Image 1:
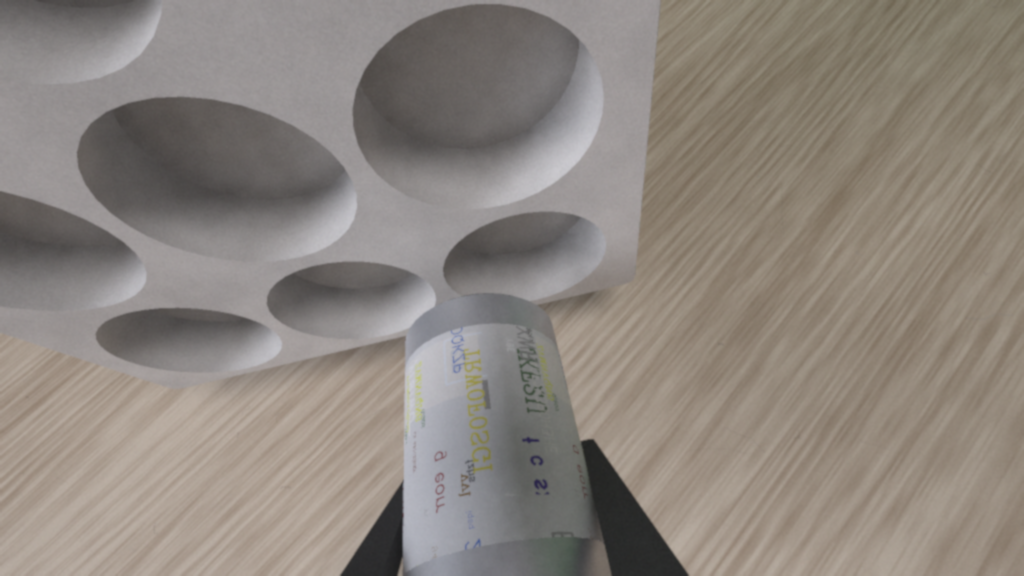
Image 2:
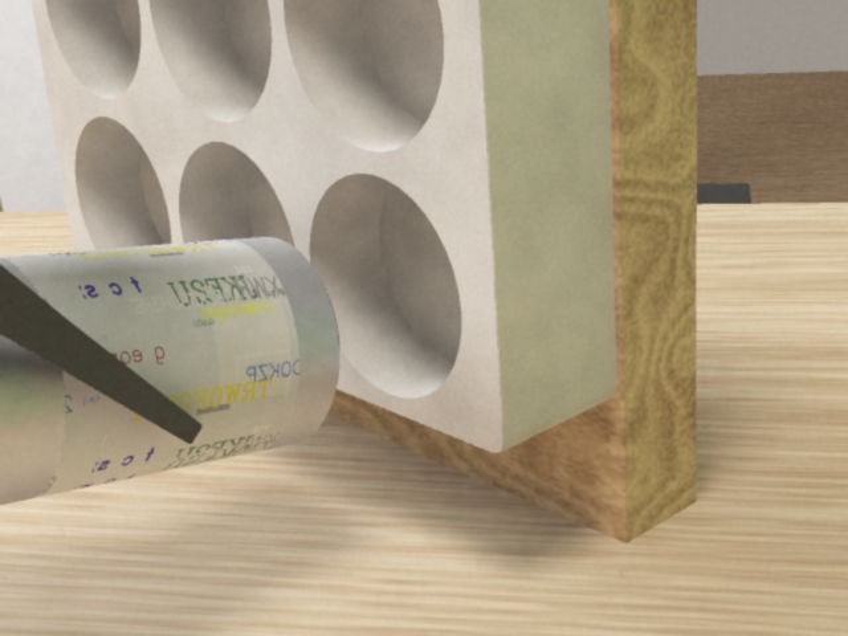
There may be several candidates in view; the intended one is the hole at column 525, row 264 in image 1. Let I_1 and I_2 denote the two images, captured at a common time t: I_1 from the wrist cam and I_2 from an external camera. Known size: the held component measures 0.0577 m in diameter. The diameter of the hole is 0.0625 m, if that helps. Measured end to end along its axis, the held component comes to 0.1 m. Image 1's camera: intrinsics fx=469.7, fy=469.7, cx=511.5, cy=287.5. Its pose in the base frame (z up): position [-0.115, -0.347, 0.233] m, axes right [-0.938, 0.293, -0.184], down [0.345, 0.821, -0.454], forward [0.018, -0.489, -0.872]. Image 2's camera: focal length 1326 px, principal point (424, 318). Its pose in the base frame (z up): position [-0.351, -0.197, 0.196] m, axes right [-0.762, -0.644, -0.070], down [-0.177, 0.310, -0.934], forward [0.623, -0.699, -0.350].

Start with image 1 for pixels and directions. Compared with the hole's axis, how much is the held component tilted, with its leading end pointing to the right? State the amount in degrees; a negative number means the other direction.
0.8

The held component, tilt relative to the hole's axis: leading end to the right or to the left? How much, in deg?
right, 0.8°

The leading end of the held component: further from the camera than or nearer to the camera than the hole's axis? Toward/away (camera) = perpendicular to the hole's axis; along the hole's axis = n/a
further

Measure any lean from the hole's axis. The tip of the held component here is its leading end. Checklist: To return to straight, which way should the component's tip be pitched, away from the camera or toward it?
The tip should be pitched 10.9° toward the camera.
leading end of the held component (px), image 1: (480, 336)
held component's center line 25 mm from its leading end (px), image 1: (486, 393)
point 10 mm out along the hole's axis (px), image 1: (530, 286)
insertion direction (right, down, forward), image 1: [-0.16, -0.86, 0.48]
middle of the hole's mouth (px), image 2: (381, 287)
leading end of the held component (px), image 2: (278, 340)
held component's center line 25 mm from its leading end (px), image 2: (202, 351)
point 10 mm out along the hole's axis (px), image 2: (352, 298)
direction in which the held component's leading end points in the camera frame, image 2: [0.73, -0.10, 0.67]
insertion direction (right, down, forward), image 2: [0.74, -0.28, 0.61]
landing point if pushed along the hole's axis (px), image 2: (330, 321)
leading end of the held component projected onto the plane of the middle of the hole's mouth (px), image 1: (474, 296)
